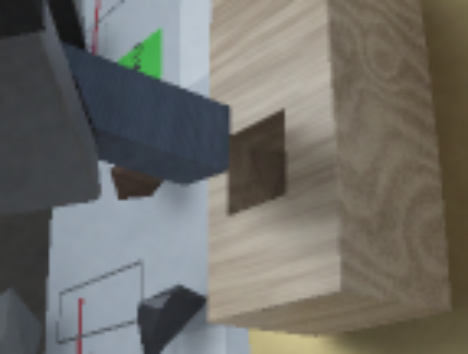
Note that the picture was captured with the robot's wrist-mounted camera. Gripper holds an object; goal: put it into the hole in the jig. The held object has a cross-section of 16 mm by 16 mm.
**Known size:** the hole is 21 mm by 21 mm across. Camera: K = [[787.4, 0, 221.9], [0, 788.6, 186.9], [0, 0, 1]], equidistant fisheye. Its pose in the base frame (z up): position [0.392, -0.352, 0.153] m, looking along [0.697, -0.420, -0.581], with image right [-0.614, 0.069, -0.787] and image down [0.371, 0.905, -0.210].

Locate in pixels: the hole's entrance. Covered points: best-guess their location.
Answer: [255, 163]
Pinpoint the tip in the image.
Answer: [208, 147]
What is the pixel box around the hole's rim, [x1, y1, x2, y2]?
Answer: [227, 108, 286, 216]
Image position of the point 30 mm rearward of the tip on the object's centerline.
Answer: [101, 110]
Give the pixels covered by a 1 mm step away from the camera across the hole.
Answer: 2.6
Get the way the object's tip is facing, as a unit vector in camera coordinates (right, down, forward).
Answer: [0.76, 0.24, 0.60]
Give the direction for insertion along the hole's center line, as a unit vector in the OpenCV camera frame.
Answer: [0.79, 0.21, 0.58]
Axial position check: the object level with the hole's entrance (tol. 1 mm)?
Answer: no
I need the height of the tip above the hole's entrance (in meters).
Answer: 0.0089 m
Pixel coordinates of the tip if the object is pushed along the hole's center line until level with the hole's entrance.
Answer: [237, 156]
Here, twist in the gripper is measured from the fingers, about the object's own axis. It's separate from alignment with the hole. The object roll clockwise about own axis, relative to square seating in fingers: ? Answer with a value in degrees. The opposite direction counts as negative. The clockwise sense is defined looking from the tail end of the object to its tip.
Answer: 12
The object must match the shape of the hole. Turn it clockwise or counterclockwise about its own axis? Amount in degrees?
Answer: counterclockwise, 3°
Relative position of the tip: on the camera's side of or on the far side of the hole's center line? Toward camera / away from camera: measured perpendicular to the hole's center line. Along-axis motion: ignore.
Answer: far side
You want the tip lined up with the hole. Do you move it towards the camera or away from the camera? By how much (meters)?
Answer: towards, 0.0076 m
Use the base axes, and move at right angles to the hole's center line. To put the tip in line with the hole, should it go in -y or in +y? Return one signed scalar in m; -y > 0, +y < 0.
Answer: -0.0047
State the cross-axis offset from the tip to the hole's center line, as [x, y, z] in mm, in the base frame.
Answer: [-6.1, 4.7, 0.0]
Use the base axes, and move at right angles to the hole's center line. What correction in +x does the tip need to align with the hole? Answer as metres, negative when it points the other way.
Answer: -0.0061
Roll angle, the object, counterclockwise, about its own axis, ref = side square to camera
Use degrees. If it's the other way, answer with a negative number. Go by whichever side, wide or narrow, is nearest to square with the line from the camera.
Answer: 26
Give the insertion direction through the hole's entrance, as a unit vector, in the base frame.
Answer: [0.00, 0.00, -1.00]
